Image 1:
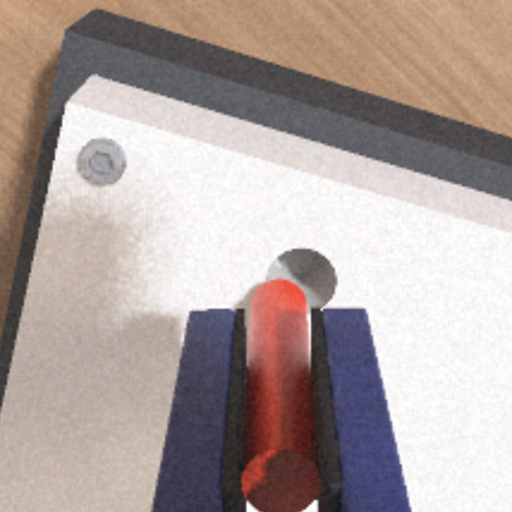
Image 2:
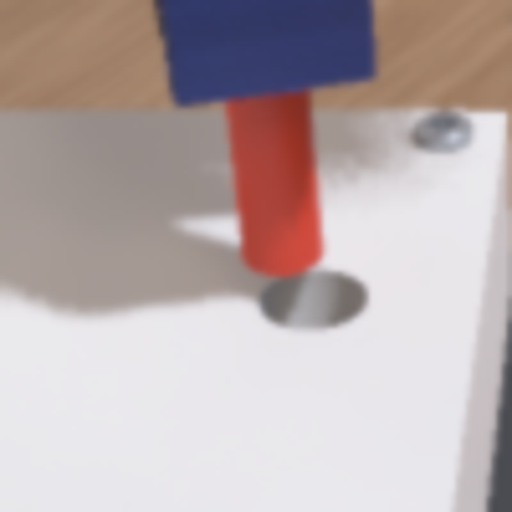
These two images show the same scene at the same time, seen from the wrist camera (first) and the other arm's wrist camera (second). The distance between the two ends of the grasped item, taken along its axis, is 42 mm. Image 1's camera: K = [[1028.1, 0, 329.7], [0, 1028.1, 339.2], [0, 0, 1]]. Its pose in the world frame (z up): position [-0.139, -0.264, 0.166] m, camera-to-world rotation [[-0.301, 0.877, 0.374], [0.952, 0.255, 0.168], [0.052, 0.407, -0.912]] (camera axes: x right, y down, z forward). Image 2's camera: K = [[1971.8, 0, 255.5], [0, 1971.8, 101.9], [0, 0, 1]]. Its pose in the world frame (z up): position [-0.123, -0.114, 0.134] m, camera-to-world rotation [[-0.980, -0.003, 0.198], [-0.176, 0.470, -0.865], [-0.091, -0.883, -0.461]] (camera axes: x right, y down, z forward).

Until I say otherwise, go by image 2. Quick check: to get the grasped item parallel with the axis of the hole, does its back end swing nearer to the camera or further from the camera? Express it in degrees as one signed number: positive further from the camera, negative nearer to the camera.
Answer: 0
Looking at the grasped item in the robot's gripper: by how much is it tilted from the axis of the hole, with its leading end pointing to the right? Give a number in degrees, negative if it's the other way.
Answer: 0
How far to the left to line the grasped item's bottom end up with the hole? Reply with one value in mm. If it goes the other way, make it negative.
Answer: -2.1
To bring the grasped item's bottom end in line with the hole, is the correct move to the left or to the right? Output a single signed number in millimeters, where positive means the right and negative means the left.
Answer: 2.1
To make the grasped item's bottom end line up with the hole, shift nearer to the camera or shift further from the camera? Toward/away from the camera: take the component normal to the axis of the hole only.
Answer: Nearer
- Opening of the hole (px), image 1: (301, 281)
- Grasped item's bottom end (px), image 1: (279, 305)
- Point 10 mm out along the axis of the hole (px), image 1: (303, 312)
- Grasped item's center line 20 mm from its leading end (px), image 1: (279, 375)
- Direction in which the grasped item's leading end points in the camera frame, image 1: [-0.05, -0.41, 0.91]
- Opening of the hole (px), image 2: (313, 299)
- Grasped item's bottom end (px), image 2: (283, 253)
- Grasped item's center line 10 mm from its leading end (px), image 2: (272, 147)
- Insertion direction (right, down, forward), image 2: [0.09, 0.88, 0.46]
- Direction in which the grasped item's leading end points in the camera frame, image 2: [0.09, 0.88, 0.46]
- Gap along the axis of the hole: 3.0 mm
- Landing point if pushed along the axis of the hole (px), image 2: (286, 284)
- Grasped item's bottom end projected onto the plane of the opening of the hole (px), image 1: (278, 296)
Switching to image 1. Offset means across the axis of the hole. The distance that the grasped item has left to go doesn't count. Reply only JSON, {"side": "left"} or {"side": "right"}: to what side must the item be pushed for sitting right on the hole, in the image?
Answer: {"side": "right"}
